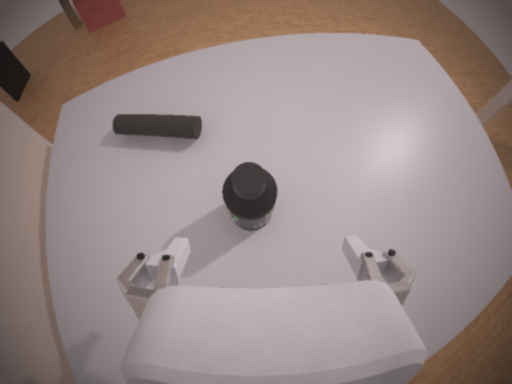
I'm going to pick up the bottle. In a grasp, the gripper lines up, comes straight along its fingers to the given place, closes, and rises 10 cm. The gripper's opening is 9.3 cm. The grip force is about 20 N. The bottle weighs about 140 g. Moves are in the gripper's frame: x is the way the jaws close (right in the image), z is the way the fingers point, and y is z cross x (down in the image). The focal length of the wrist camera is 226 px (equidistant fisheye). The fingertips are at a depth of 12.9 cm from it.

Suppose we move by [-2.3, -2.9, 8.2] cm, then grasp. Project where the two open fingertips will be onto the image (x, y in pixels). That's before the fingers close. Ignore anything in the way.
[184, 164] and [289, 163]

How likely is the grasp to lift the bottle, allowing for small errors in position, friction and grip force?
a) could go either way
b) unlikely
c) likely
a

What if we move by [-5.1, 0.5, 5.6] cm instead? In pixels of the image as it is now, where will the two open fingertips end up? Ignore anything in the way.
[151, 210] and [258, 211]

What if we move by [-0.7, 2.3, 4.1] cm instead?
[197, 239] and [313, 239]

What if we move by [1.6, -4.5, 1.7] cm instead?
[214, 163] and [367, 164]

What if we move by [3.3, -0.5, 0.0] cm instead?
[244, 238] and [389, 232]

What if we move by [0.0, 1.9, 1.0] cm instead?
[197, 259] and [333, 257]

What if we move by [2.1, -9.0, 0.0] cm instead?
[214, 80] and [394, 92]

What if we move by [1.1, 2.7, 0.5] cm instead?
[212, 273] and [346, 269]

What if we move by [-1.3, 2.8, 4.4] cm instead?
[192, 242] and [305, 242]
